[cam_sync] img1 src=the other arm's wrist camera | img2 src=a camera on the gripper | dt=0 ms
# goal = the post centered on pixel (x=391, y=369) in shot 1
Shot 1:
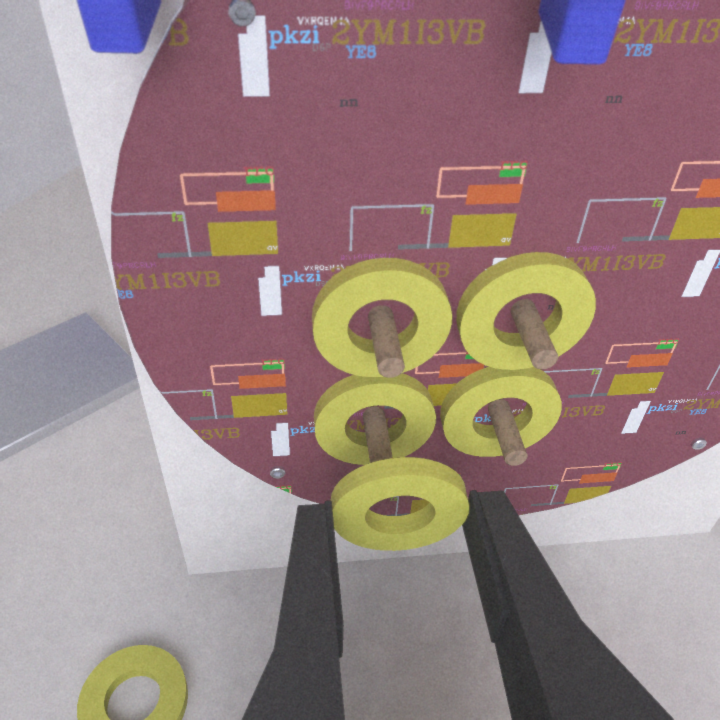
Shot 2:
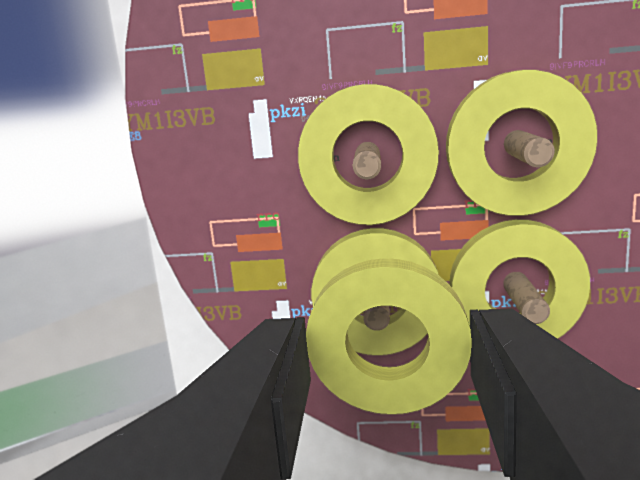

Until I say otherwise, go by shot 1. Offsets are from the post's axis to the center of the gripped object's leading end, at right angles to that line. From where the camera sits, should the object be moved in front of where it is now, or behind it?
in front
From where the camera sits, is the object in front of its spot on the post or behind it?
behind
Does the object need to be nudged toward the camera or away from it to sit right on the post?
Toward it
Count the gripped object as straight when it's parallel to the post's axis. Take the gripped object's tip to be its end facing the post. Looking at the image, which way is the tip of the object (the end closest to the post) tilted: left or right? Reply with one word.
right
